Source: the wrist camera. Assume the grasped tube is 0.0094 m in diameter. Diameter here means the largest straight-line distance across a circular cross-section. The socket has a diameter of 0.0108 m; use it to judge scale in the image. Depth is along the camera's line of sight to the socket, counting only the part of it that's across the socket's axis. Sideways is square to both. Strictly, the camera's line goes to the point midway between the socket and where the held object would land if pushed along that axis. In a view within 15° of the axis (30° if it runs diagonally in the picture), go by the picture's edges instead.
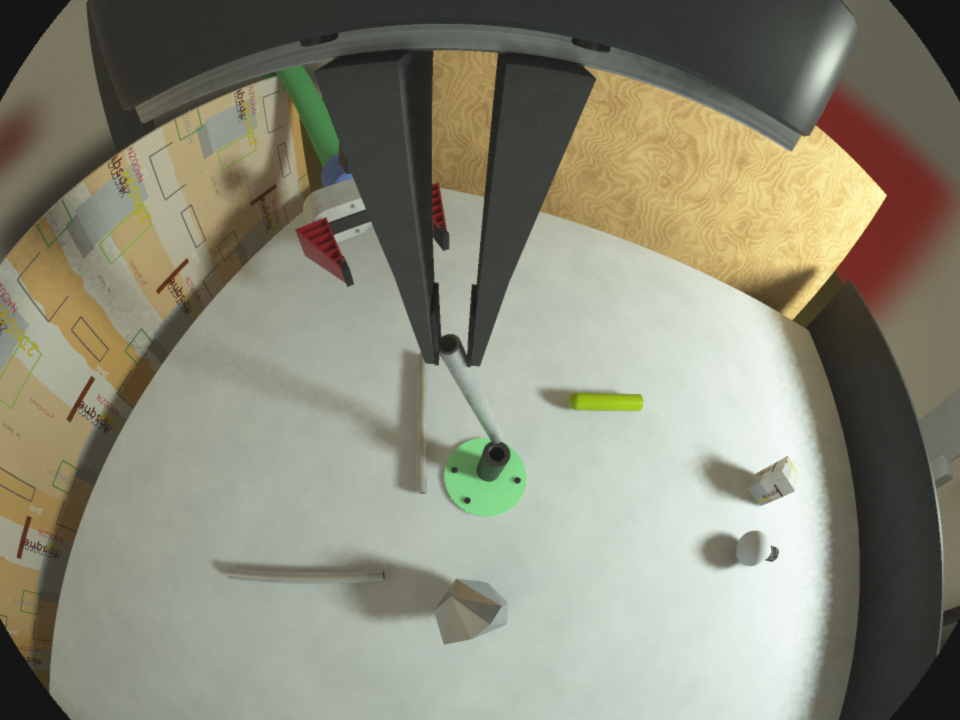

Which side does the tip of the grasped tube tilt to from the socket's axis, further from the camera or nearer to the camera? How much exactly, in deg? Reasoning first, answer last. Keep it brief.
Tip at [496, 437]
50 mm back along its center line: [484, 415]
If it were straight, that would be at [510, 405]
The difference has a component of 17.3 px nearer to the camera
At about 1.5 px/mm, that's 17.3 / 1.5 = 11.5 mm
Its back end leans asin(11.5 / 50) = 13° that way, so its tip points further from the camera
Answer: 13 degrees further

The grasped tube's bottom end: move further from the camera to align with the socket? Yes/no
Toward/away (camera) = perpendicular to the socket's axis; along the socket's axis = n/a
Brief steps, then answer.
Tip at [496, 437], socket at [496, 453]
Gap along the axis ≈ 1.6 mm
Pushed straight in, it lands at [495, 438]
Its miss has a component of 13.5 px further from the camera
Scale that way ≈ 1.28 px/mm
Offset = 13.5 / 1.28 = 10.5 mm
Answer: no

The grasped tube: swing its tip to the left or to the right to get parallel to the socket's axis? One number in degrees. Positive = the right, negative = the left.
-12
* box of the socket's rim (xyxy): [489, 446, 504, 460]
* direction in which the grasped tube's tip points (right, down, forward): [0.18, 0.46, 0.87]
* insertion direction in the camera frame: [-0.12, 0.57, 0.81]
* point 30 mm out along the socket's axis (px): [504, 437]
